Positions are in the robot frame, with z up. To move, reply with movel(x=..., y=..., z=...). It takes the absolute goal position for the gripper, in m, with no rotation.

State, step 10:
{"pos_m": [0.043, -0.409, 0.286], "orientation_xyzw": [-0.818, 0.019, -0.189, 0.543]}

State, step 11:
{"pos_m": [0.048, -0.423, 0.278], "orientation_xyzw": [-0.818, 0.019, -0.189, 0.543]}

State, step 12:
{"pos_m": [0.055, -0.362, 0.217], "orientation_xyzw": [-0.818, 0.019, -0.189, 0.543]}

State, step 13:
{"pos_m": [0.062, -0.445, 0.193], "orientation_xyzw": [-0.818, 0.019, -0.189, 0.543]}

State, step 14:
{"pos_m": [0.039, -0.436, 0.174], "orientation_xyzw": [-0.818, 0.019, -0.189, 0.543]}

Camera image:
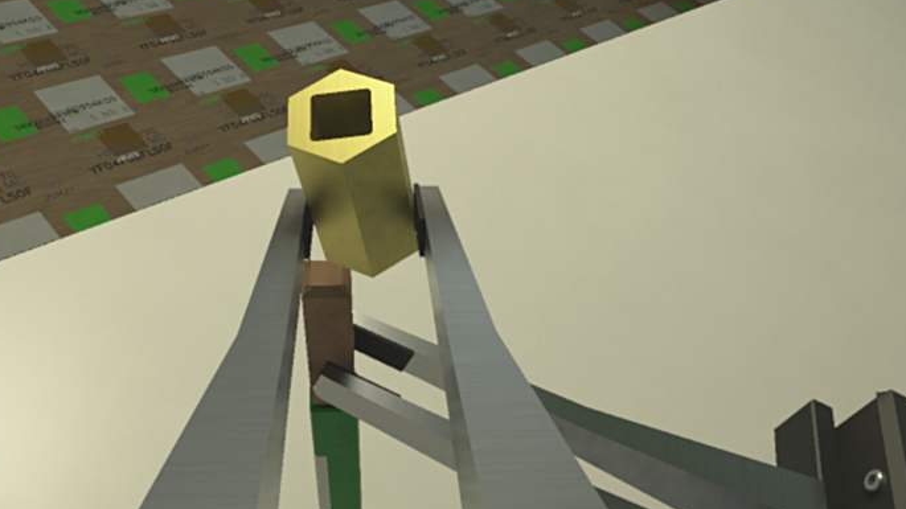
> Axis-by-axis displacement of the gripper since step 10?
[-0.004, -0.027, -0.112]
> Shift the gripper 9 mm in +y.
movel(x=0.039, y=-0.427, z=0.174)
